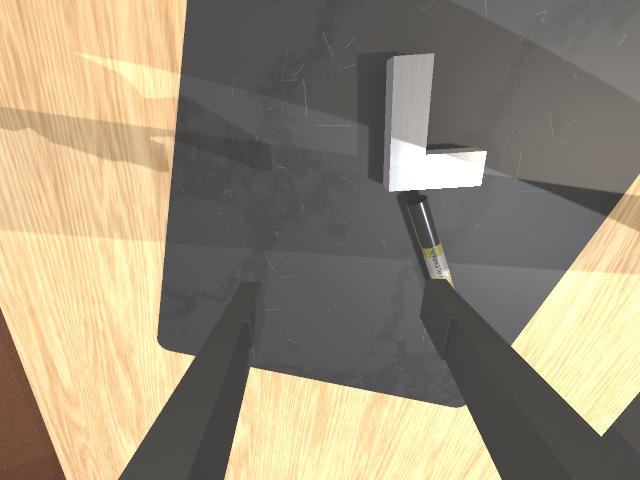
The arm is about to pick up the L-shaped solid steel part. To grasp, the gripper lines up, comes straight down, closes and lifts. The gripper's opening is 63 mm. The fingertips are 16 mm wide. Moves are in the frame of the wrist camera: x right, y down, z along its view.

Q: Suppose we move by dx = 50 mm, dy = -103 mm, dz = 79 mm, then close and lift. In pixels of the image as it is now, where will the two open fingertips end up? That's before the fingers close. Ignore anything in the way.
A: (361, 122) and (455, 121)

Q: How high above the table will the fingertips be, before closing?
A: 14 mm

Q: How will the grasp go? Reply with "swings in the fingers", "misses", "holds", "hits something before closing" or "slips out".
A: holds
